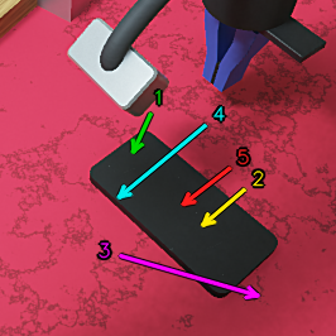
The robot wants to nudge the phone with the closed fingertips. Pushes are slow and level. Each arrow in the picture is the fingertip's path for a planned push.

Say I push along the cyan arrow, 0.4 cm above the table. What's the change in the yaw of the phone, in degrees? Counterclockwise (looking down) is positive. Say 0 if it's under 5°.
45
